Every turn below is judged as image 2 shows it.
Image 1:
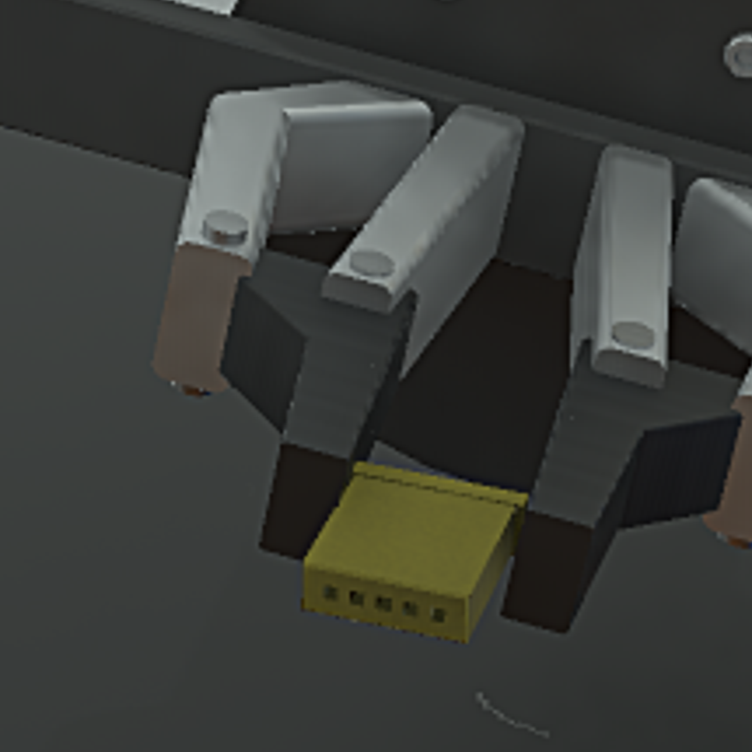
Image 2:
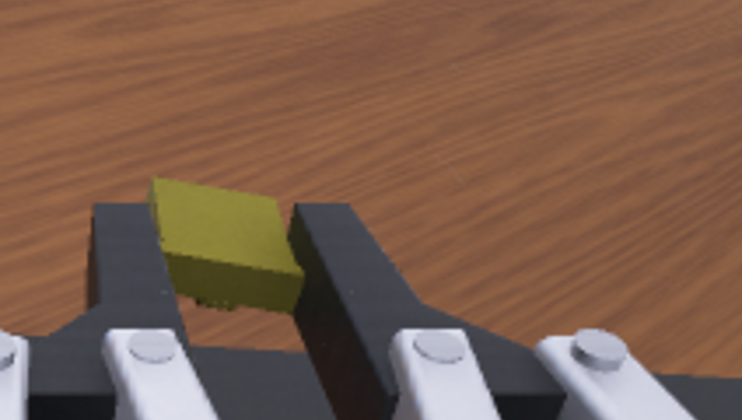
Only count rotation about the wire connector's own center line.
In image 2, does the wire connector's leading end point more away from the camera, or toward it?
away
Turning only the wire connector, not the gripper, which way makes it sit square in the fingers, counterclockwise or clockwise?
counterclockwise
